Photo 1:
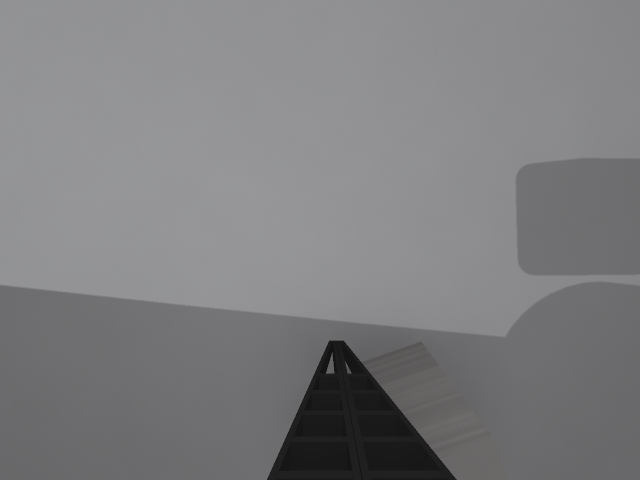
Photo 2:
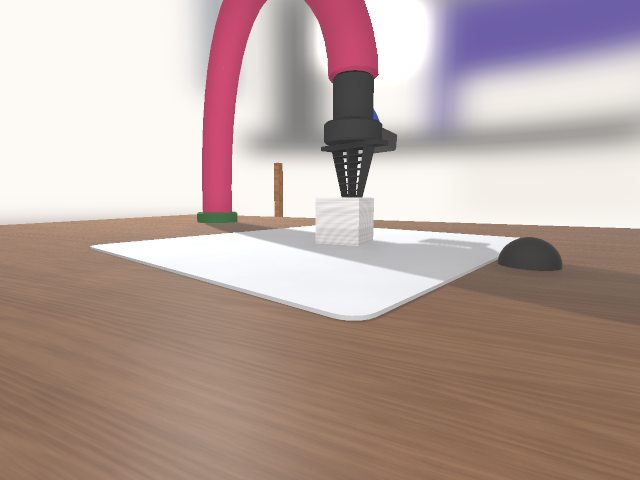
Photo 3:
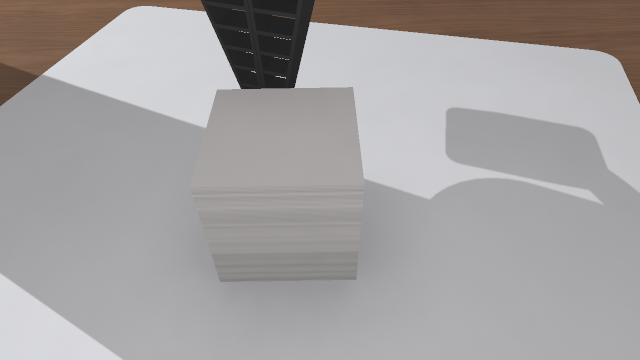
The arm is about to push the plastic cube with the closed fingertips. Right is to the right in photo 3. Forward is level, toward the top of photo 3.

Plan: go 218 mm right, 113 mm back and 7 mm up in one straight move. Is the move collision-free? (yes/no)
no
